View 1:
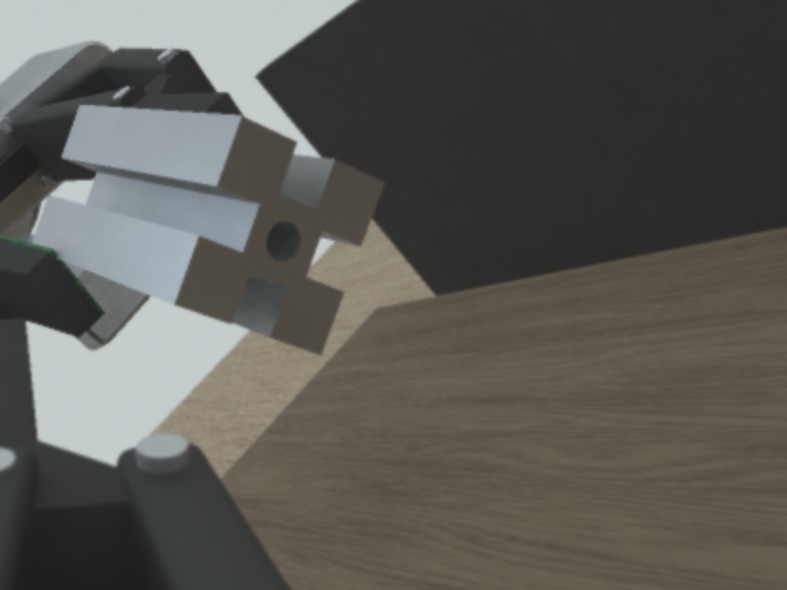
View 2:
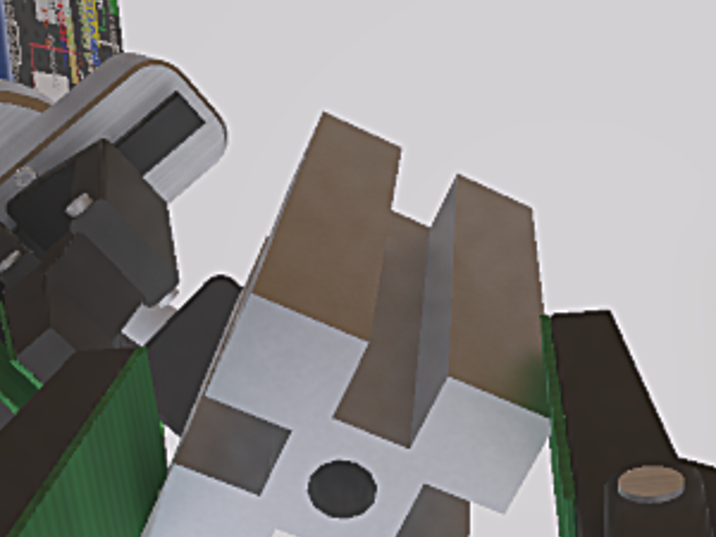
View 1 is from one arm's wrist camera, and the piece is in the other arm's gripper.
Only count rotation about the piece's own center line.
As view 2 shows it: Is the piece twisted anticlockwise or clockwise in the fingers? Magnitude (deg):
30° clockwise
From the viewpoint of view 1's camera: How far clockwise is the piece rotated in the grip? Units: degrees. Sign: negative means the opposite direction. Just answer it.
-30
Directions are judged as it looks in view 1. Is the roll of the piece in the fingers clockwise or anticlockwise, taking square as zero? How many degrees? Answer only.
30° anticlockwise
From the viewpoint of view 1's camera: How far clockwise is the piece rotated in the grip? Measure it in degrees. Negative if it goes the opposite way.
-30
